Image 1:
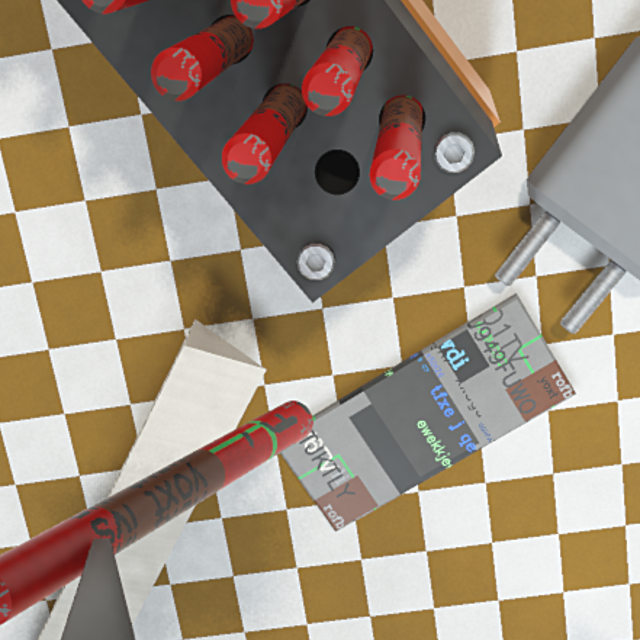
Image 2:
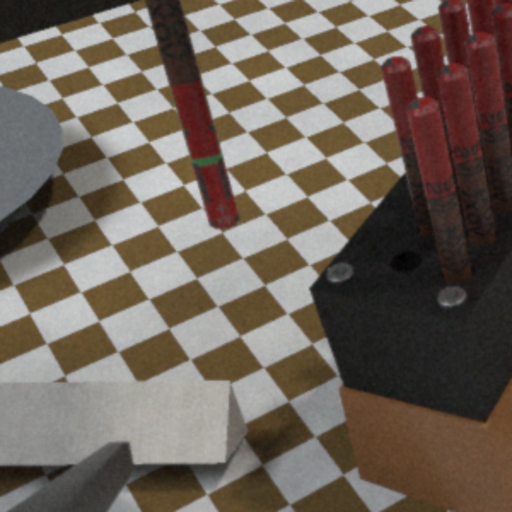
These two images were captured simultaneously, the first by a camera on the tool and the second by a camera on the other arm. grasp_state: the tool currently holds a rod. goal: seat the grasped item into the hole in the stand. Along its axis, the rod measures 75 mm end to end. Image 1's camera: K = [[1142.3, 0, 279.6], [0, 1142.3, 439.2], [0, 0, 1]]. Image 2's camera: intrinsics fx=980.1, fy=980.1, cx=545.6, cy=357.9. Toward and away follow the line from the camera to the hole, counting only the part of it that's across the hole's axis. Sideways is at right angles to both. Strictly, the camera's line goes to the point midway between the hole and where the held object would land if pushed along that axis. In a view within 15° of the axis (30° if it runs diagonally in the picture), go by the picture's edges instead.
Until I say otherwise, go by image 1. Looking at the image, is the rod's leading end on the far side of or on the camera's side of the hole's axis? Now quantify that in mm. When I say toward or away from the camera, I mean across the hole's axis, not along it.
Far side, 34.0 mm
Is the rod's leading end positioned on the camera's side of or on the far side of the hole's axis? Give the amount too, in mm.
Far side, 34.0 mm
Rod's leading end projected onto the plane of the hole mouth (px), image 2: (259, 307)
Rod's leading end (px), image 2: (226, 226)
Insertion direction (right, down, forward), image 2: [0.10, 0.70, 0.71]
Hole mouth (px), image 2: (405, 261)
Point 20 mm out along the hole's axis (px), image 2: (387, 191)
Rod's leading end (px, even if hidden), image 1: (297, 418)
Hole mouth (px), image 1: (337, 172)
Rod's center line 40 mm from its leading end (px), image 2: (170, 26)
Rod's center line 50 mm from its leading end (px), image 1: (120, 520)
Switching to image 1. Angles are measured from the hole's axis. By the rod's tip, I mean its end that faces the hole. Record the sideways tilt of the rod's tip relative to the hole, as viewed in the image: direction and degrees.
Right, 21°
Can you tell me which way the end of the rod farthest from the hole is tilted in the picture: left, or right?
Left
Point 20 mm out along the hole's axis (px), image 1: (327, 200)
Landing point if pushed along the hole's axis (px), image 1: (310, 366)
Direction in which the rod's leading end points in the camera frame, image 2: [0.13, 0.90, 0.42]
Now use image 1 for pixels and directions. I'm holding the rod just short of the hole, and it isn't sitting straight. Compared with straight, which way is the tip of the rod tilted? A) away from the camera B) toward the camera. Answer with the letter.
A
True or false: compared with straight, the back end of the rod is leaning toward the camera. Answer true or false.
true
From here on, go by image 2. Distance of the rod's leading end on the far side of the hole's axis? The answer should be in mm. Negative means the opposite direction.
-0.2
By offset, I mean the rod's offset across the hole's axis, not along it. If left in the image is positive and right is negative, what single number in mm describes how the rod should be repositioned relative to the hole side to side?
-34.4 mm
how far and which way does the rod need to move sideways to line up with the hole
34.4 mm right
